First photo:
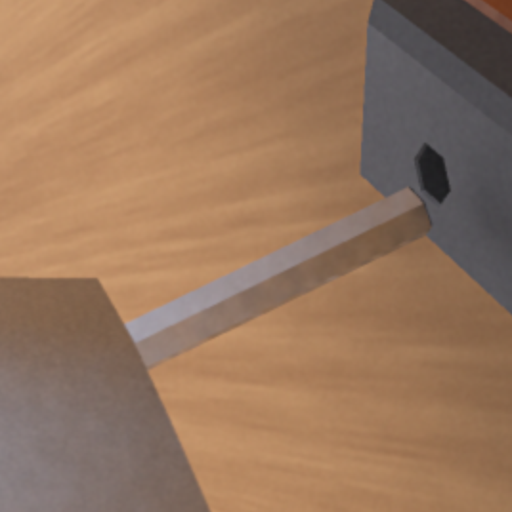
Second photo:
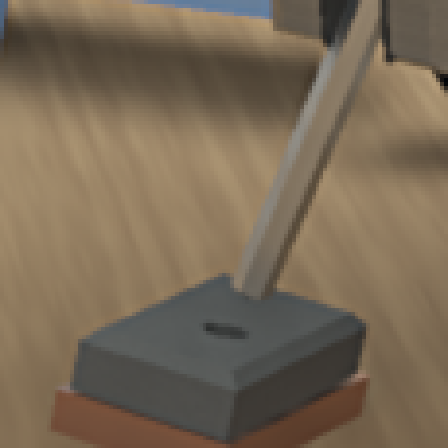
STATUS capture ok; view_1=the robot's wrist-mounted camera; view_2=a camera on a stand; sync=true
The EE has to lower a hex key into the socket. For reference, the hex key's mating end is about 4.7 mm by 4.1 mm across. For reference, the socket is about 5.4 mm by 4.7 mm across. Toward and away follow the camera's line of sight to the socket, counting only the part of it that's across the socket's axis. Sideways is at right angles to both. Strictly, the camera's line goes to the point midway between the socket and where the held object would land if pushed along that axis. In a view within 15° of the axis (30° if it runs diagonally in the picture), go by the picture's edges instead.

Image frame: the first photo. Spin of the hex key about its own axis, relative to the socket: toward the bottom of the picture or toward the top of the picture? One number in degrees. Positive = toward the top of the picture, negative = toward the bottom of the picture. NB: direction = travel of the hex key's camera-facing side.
-8.3
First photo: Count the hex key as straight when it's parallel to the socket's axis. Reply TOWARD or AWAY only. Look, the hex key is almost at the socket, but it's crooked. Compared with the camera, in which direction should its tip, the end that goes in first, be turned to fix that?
AWAY
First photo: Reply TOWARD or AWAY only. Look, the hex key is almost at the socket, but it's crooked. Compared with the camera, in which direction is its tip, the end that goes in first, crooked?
TOWARD
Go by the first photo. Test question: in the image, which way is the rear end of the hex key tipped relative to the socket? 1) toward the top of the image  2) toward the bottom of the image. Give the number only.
2
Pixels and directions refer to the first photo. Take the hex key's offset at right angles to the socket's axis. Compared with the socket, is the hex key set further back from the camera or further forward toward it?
Further forward
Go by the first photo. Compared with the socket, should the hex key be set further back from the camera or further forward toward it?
Further back
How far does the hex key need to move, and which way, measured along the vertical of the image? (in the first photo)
3 mm toward the top
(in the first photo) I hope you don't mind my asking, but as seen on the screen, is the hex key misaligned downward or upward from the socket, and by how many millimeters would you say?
Downward, 3 mm
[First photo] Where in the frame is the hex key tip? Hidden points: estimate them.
(419, 210)
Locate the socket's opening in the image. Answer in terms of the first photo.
(432, 175)
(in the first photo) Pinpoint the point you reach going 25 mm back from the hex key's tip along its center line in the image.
(158, 336)
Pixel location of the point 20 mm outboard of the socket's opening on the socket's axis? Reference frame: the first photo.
(225, 238)
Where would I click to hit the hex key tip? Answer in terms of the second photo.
(250, 292)
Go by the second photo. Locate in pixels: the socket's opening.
(226, 330)
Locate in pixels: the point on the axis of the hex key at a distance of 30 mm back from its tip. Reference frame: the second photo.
(348, 57)
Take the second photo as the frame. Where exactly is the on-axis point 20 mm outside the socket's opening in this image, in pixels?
(260, 163)
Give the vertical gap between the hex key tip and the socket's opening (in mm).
4 mm
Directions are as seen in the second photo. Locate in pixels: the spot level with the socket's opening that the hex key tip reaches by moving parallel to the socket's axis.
(243, 322)
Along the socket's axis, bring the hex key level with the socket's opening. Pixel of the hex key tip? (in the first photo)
(457, 198)
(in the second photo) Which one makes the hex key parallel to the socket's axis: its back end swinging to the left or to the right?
Left
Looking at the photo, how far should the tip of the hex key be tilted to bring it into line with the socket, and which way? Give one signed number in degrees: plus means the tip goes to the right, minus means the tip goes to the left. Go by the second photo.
10.0°
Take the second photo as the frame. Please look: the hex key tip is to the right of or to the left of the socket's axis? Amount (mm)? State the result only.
Right, 2 mm
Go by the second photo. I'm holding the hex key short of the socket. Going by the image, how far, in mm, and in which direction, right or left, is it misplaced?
2 mm, right
